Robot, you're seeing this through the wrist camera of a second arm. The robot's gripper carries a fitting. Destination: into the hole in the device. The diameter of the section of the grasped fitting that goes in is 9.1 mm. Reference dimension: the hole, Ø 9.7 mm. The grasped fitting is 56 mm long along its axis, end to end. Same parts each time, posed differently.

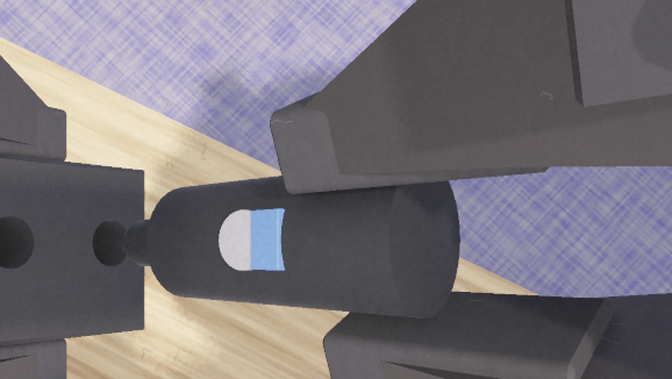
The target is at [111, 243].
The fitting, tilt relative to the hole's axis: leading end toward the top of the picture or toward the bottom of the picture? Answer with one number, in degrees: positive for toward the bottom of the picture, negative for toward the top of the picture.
0.0
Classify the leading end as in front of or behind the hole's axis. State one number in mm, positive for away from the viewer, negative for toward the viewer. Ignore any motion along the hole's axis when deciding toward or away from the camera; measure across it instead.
0.0
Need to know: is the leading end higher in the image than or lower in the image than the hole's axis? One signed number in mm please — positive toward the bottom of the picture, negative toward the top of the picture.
0.0
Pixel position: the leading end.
[133, 243]
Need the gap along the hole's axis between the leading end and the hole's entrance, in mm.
7.2 mm

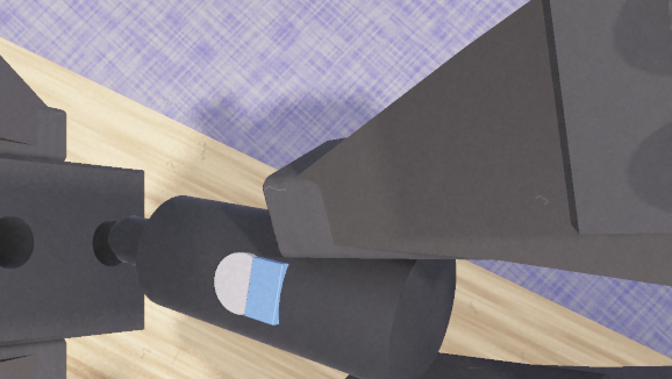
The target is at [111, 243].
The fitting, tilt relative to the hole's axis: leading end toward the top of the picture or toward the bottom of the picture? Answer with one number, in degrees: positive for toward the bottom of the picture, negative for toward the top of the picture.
-11.4
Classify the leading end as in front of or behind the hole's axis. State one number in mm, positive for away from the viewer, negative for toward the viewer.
-4.4
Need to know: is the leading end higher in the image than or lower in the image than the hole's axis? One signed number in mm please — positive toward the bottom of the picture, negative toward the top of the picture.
-1.3
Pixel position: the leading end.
[119, 236]
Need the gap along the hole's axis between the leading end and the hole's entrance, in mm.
8.2 mm

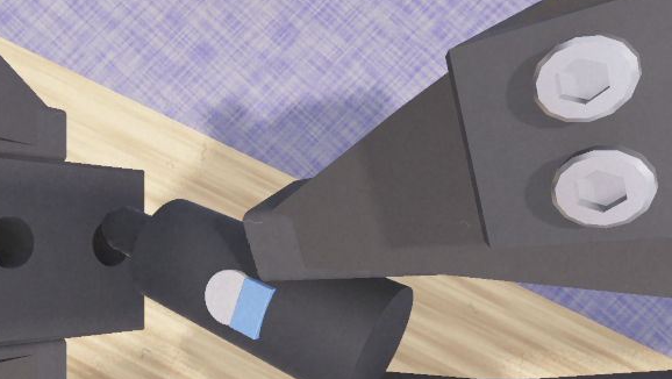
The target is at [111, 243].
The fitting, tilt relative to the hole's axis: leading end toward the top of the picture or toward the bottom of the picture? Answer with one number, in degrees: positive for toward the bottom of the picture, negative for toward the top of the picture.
-21.4
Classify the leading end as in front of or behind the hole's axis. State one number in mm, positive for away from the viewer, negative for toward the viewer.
-1.1
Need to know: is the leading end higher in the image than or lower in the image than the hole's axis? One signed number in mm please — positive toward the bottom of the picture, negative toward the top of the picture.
-4.2
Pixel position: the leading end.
[112, 222]
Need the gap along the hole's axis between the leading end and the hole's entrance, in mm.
1.8 mm

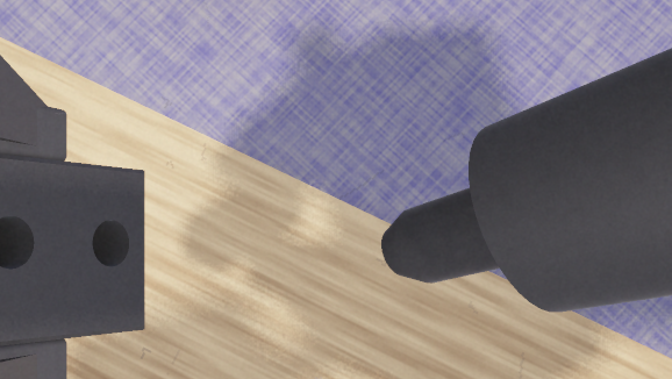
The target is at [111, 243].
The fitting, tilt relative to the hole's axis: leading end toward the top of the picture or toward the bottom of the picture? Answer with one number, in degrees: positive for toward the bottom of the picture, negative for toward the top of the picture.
14.9
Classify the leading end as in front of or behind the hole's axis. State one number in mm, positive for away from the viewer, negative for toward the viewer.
-4.5
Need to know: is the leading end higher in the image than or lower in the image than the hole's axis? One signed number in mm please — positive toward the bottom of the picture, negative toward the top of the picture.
1.6
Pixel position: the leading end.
[397, 252]
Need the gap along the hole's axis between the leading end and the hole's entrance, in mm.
61.5 mm

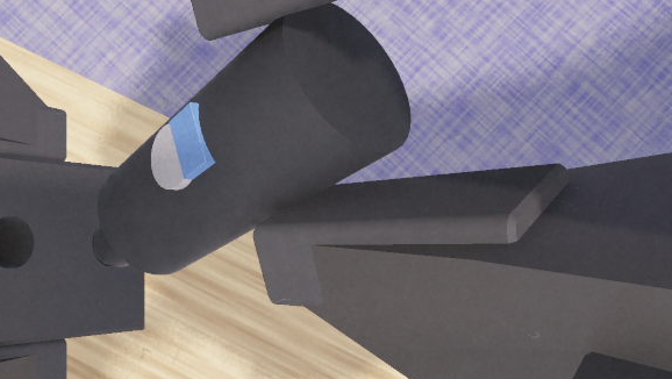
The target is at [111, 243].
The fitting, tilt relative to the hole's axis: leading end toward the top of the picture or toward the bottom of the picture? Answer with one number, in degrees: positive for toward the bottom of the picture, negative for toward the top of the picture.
20.4
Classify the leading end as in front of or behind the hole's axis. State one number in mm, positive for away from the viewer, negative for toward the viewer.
-8.4
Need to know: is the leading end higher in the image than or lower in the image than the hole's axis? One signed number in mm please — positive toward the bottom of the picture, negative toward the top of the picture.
1.3
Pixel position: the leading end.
[107, 249]
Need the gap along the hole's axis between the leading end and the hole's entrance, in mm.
9.5 mm

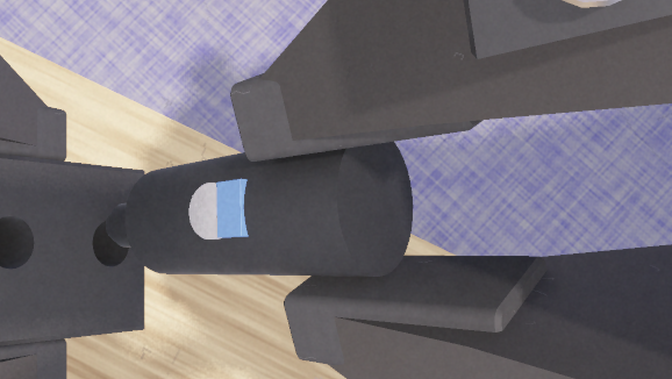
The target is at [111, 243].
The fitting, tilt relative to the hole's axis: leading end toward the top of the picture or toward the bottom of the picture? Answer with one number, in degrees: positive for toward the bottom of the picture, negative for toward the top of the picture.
1.4
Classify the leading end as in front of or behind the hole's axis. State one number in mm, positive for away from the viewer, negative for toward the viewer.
1.0
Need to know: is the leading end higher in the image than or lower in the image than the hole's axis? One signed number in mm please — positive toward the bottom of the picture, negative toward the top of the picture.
-3.5
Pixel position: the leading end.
[116, 226]
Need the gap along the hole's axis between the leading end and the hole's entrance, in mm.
0.8 mm
